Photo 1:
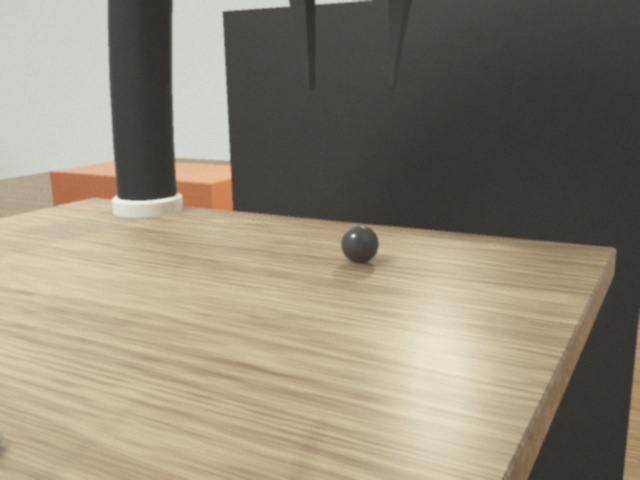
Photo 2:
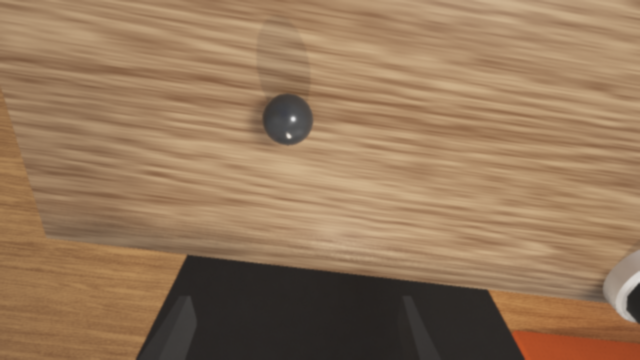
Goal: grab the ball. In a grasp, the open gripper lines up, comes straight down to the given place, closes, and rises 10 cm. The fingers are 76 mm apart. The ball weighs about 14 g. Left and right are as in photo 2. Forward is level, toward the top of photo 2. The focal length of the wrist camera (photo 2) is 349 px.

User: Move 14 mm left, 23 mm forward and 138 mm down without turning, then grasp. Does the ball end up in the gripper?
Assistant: Yes.
